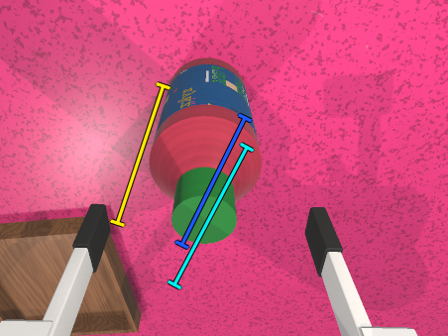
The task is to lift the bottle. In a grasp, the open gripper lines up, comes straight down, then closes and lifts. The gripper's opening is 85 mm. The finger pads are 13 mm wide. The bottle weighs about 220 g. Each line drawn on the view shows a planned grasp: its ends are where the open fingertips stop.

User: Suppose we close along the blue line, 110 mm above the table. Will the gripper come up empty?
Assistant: No
